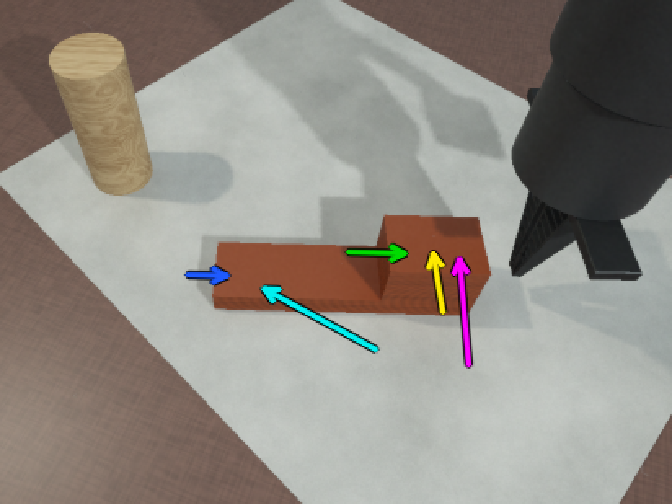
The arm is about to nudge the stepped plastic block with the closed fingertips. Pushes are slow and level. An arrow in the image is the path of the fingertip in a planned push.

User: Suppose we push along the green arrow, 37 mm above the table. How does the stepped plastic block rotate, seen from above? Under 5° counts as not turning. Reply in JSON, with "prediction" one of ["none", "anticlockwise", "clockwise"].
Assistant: {"prediction": "none"}
